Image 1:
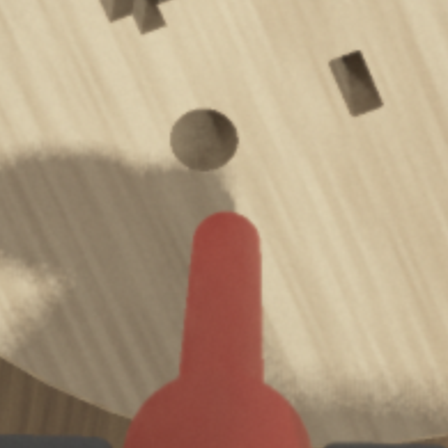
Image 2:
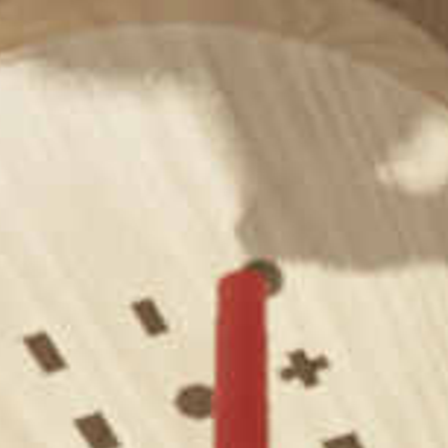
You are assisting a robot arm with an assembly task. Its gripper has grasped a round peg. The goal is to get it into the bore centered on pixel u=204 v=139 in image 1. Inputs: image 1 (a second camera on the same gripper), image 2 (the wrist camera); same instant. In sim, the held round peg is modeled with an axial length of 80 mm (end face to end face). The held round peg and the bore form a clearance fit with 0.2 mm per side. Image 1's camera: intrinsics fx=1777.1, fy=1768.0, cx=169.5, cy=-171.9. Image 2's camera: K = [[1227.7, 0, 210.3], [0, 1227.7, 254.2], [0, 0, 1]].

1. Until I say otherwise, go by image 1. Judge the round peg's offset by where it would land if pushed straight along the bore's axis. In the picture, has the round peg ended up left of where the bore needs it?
No
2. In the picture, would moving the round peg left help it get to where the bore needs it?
Yes
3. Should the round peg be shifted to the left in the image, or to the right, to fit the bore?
It should be shifted to the left.
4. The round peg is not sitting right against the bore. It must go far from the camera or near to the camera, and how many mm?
Near to the camera, by 7.3 mm.
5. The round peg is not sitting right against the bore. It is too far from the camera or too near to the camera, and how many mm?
Too far from the camera, by 7.3 mm.
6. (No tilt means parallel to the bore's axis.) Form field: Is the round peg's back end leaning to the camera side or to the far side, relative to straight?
The back end leans 11° to the camera side.
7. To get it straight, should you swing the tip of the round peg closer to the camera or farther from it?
closer
